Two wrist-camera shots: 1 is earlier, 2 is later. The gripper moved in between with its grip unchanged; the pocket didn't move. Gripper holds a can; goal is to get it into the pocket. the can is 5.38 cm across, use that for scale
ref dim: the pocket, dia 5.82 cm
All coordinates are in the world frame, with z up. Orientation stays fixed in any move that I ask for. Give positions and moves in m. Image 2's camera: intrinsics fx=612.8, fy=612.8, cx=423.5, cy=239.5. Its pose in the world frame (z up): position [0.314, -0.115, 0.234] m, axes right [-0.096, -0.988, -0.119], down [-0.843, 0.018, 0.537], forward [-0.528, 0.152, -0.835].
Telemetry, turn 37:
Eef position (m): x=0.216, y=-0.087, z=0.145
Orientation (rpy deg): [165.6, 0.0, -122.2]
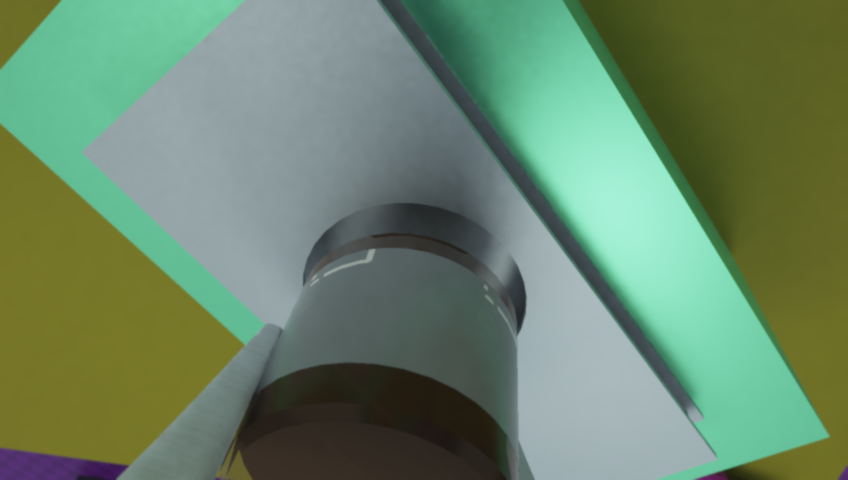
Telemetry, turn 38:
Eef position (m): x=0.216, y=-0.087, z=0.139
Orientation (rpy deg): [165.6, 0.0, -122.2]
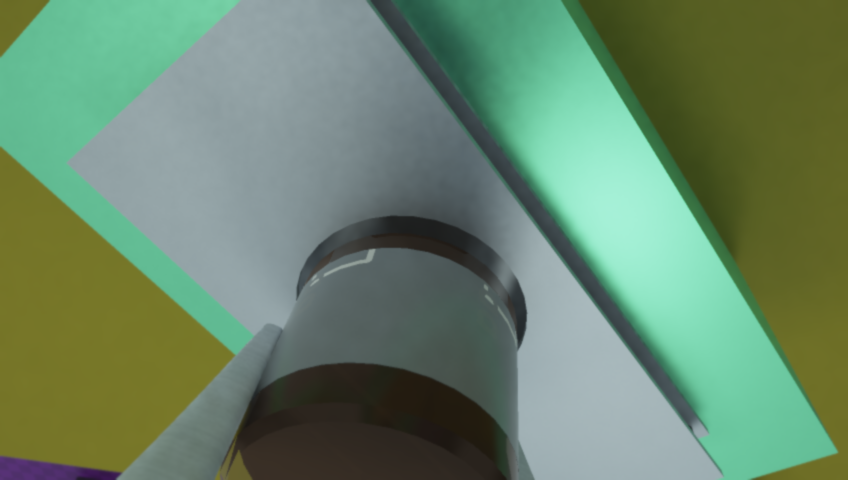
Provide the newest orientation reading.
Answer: [165.6, 0.0, -122.2]

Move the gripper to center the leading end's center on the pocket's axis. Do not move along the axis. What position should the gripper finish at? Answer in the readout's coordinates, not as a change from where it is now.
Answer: x=0.217, y=-0.087, z=0.139
